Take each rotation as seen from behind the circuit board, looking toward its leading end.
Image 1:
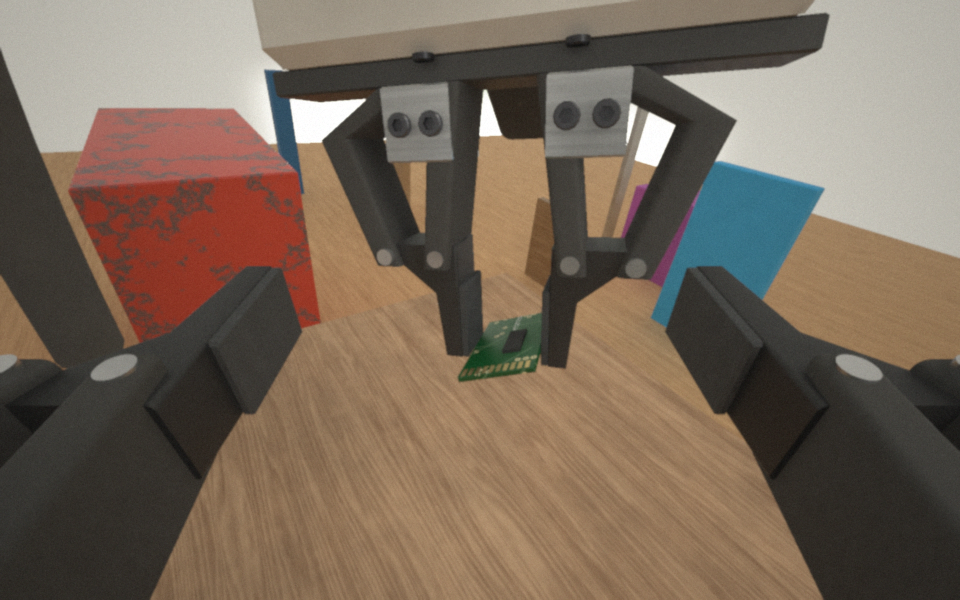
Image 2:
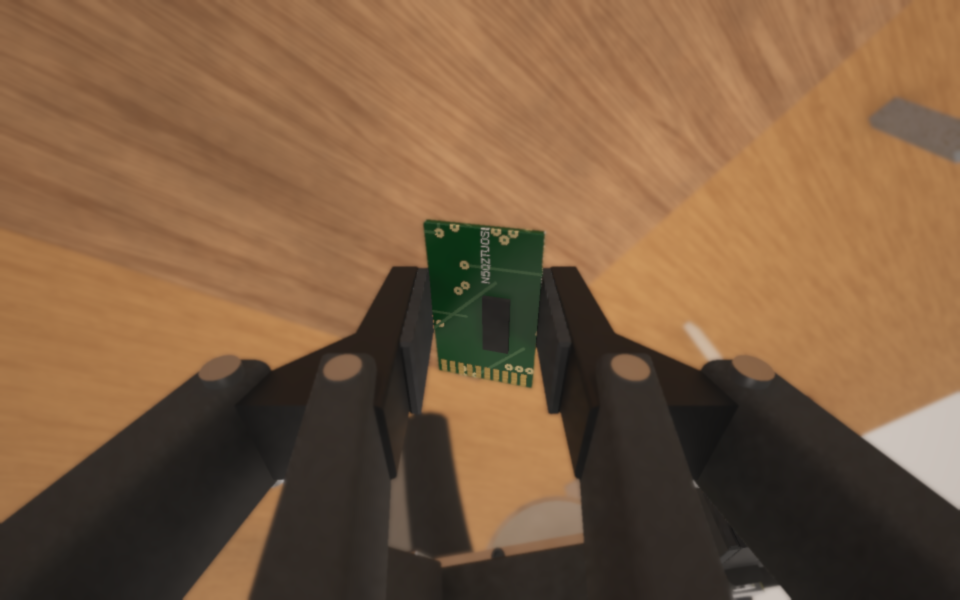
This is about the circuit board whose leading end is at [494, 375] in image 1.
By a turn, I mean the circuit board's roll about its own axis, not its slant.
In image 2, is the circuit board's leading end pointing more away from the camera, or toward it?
Away
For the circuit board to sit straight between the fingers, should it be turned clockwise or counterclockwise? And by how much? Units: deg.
16° counterclockwise
